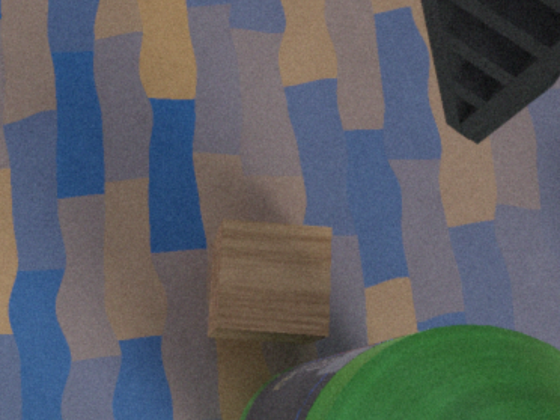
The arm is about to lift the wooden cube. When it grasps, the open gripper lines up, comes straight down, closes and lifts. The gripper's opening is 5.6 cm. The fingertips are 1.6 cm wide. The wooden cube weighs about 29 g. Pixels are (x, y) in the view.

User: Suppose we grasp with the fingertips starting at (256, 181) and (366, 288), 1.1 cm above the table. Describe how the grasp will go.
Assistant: It slips out of the fingers as they lift.
